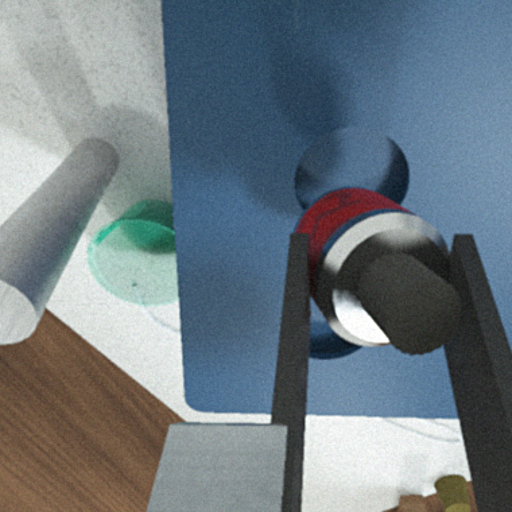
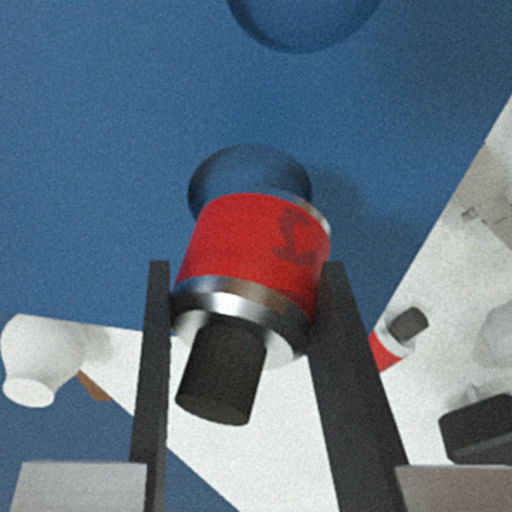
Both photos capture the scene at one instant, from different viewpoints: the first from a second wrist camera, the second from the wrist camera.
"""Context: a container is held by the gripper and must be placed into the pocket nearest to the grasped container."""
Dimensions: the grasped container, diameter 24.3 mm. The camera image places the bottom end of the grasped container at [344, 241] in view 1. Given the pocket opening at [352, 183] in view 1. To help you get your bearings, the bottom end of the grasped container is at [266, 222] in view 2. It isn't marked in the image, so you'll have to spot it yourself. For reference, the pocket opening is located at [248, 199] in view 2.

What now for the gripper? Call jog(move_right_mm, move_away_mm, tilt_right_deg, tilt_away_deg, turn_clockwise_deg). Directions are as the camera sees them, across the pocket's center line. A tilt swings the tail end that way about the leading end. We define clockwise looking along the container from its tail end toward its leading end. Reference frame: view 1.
jog(4.1, -5.2, -15, 12, 0)
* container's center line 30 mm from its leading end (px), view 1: [403, 298]
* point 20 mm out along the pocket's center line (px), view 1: [363, 229]
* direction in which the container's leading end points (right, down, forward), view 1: [-0.27, -0.35, 0.90]
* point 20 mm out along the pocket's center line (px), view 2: [247, 262]
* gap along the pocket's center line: 15.1 mm
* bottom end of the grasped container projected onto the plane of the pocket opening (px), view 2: [266, 176]
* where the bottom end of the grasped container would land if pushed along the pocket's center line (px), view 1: [338, 206]
